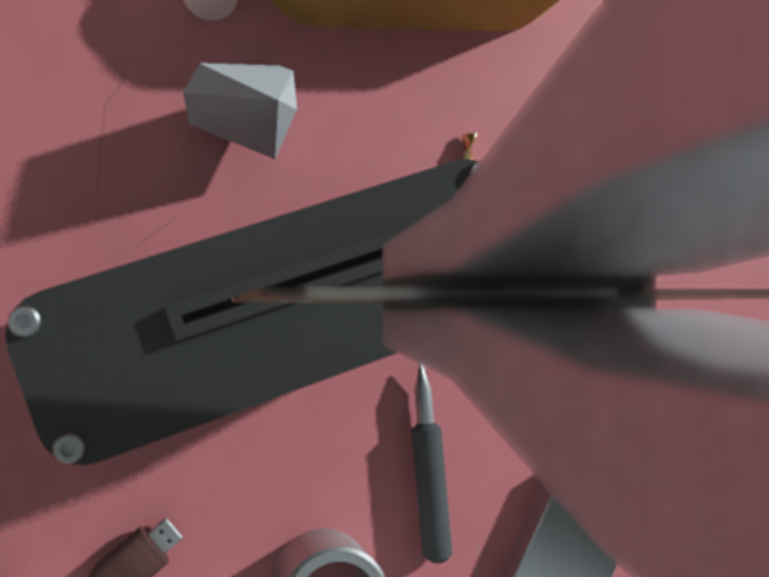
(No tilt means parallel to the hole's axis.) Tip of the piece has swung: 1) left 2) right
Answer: 2
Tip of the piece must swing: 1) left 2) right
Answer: 1
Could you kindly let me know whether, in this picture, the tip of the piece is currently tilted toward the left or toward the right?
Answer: The tip is tilted toward the right.
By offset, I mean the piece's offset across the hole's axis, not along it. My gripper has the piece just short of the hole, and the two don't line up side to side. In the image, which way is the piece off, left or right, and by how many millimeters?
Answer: Right, 10.0 mm
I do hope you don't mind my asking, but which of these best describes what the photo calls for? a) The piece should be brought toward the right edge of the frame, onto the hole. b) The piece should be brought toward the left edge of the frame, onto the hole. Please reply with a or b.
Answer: b
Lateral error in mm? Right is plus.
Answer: 10.0 mm
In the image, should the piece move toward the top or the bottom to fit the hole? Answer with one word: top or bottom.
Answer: top
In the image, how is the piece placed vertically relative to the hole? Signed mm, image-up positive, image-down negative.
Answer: -4.6 mm
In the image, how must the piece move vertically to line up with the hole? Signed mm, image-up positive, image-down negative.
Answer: +4.6 mm
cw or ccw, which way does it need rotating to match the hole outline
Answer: ccw
